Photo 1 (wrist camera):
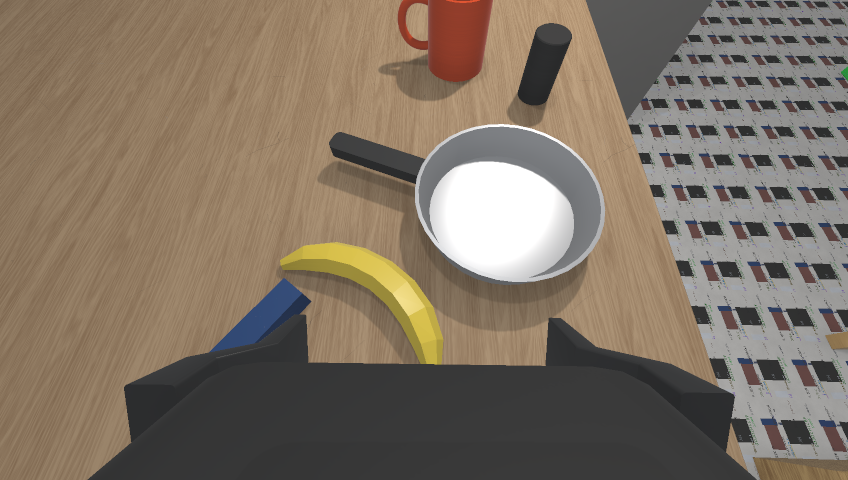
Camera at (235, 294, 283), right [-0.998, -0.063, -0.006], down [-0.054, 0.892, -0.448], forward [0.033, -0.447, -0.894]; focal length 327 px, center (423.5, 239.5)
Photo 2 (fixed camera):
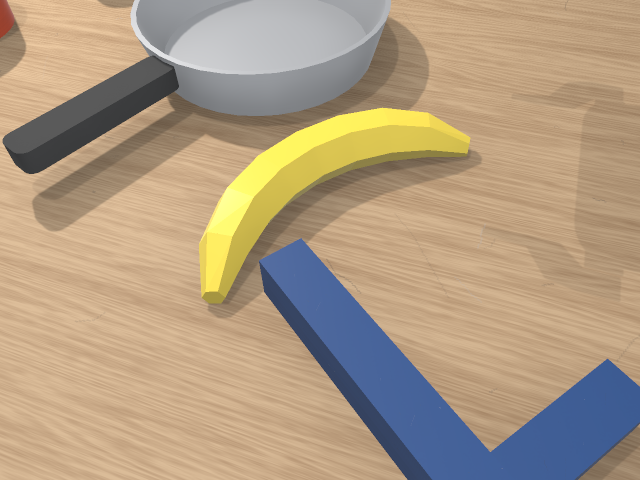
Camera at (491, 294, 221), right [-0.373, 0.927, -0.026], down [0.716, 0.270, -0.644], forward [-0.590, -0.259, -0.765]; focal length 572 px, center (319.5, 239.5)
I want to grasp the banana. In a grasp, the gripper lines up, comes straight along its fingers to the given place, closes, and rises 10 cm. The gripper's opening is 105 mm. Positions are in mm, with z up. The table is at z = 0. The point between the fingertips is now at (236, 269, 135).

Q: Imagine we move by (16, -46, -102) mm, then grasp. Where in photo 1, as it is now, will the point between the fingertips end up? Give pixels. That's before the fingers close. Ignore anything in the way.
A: (409, 300)

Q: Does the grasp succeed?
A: No.
